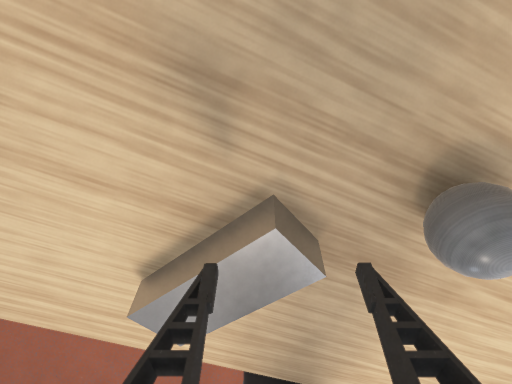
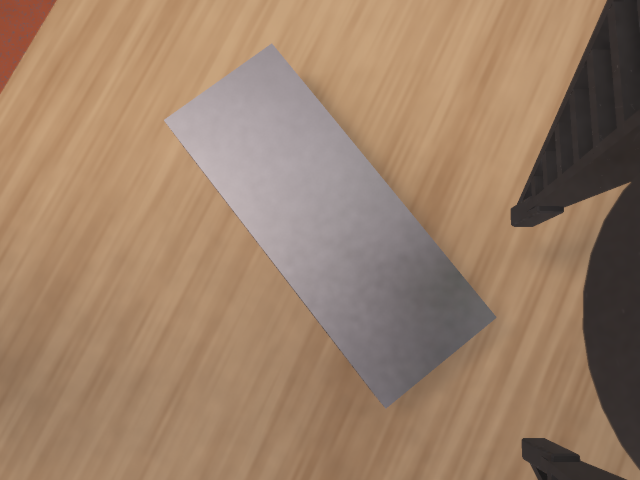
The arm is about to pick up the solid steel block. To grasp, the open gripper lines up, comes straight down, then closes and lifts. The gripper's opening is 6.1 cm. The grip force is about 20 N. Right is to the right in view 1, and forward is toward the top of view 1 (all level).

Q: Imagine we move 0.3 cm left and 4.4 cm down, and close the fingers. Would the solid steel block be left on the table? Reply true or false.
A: true

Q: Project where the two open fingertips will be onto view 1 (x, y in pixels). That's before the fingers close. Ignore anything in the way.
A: (221, 207) and (329, 206)

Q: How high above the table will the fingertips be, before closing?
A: 1.3 cm
